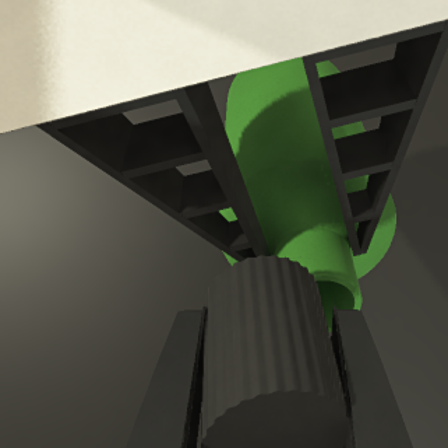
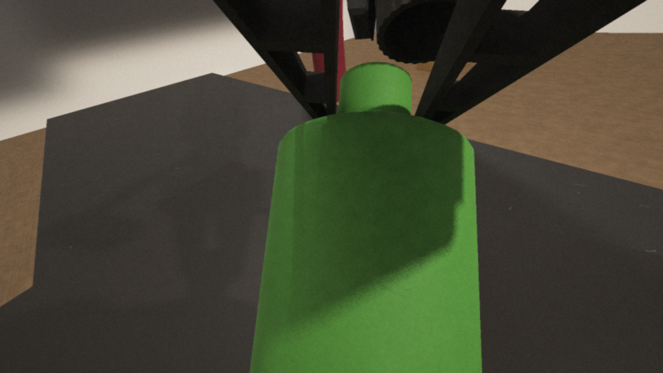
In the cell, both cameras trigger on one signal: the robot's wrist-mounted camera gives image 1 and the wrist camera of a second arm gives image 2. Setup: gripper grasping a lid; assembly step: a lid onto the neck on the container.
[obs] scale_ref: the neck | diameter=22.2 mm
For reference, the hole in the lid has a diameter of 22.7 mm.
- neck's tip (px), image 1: [319, 305]
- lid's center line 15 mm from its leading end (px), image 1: [269, 363]
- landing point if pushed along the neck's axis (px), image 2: [425, 54]
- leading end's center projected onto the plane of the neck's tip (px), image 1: [261, 276]
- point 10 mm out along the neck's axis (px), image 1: [325, 344]
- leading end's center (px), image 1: [262, 299]
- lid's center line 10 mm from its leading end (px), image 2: [423, 3]
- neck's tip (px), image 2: [375, 83]
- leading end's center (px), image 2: [425, 34]
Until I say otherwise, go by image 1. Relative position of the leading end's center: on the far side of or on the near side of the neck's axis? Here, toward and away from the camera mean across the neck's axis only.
near side
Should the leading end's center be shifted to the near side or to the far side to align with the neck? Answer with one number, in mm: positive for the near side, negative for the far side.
-12.8
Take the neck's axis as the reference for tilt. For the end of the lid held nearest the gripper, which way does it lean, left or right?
right
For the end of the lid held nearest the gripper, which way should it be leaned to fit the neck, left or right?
left
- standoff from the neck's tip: 6.3 mm
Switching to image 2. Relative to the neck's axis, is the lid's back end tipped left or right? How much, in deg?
3.9° left
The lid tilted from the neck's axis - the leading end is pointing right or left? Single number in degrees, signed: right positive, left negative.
+3.9
